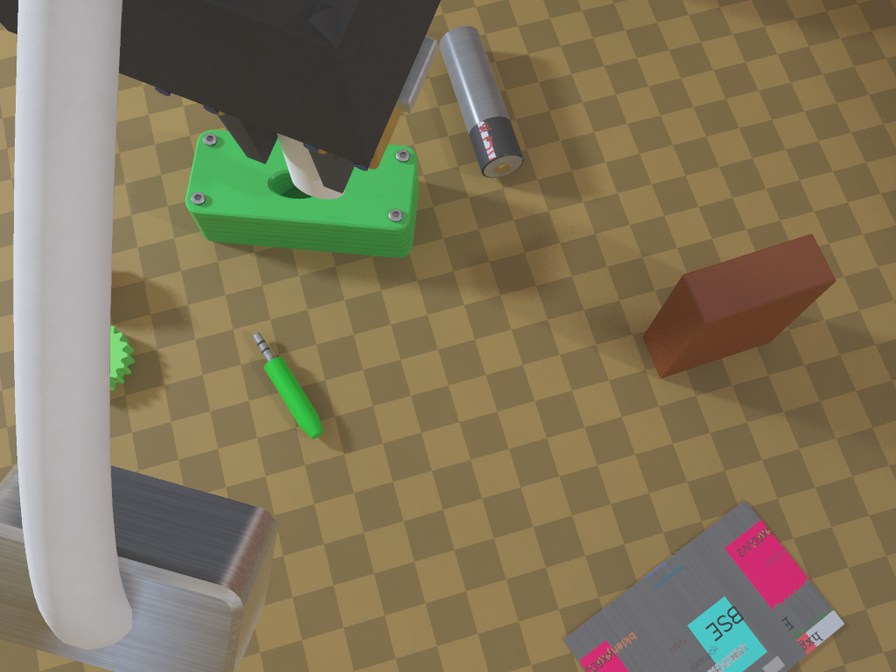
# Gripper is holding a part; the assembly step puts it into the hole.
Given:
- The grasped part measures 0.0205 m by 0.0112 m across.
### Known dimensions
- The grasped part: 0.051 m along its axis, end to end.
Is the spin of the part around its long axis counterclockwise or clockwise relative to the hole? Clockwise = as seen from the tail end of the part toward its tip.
Clockwise

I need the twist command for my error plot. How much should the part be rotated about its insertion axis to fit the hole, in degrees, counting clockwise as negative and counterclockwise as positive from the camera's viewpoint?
16°

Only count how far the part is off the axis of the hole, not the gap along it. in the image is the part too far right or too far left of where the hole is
too far right

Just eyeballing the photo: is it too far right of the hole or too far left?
It's too far right.

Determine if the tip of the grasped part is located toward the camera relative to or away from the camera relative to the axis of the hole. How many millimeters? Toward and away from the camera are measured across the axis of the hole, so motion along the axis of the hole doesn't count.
Toward, 16.2 mm

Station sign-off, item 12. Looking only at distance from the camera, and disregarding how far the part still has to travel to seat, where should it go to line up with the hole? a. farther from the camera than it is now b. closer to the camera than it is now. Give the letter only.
a
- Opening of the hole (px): (296, 184)
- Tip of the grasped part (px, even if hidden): (318, 184)
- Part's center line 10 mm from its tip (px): (314, 170)
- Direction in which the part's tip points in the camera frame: [0.00, 0.33, 0.95]
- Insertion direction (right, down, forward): [0.00, 0.33, 0.95]
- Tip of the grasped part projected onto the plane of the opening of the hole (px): (326, 214)
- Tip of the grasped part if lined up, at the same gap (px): (286, 151)
